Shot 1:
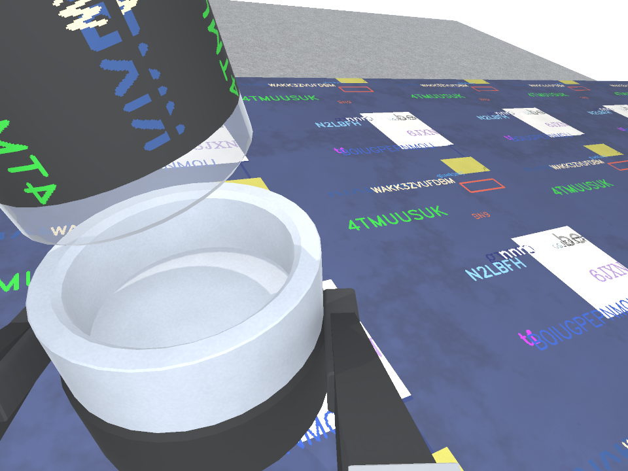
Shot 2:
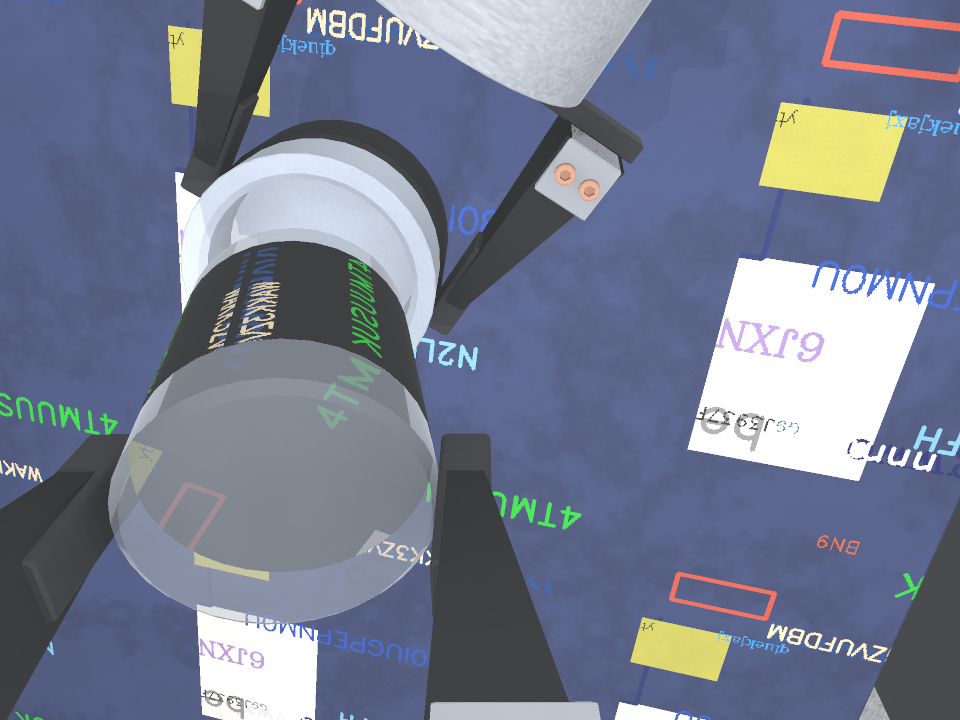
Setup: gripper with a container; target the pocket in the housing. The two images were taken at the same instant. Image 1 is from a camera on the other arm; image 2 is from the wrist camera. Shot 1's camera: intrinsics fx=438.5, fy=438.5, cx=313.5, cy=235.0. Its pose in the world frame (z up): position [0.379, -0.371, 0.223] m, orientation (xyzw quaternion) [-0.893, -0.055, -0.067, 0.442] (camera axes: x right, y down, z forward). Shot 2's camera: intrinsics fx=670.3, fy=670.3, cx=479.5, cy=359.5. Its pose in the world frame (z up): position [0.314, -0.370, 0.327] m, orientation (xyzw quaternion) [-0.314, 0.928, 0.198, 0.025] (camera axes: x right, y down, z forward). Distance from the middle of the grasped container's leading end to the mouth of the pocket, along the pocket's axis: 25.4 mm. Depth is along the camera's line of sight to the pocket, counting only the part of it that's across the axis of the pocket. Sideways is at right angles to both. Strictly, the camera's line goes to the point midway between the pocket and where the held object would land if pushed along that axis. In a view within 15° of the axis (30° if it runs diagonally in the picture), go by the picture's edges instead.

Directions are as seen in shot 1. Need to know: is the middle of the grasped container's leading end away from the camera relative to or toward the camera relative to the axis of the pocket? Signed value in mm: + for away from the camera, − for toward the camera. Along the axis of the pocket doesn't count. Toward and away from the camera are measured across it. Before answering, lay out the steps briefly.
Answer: Shot 1: leading end at (141, 169), pocket at (181, 252)
Shot 2: leading end at (300, 326), pocket at (309, 283)
Let g be the gap along the axis, d the offset away from shot 1's camera, and s the offset to the right in shot 1
s ≈ -3.5 mm
In shot 1 it looks 21.6 mm out along the axis: 0.8 g + 0.59 d + 0.01 s = 21.6
In shot 2 it looks 11.1 mm out along the axis: 0.43 g + 0.81 d + 0.39 s = 11.1
Solving: g = 25.8 mm, d = 1.7 mm
So: 1.7
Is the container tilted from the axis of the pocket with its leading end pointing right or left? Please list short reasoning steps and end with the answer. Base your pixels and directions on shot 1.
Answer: Leading end at (141, 169)
30 mm back along its center line: (70, 42)
If it were straight, that would be at (100, 36)
The difference has a component of 31.4 px left
At about 5.46 px/mm, that's 31.4 / 5.46 = 5.8 mm
Its back end leans asin(5.8 / 30) = 11° that way, so its leading end points right
So: Right
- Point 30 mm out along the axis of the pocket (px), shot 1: (152, 152)
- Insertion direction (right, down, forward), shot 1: [0.04, 0.80, 0.60]
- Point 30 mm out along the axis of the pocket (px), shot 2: (283, 324)
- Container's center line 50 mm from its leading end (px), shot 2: (291, 434)
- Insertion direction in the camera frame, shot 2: [0.00, -0.47, 0.88]
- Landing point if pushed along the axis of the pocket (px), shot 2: (320, 290)
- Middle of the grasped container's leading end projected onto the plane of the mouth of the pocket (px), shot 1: (167, 251)
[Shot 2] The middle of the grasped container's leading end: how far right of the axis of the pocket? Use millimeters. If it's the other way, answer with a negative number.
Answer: 4.0
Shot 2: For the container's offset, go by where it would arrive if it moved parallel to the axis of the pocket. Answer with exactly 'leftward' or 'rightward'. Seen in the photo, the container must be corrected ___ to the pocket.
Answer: leftward
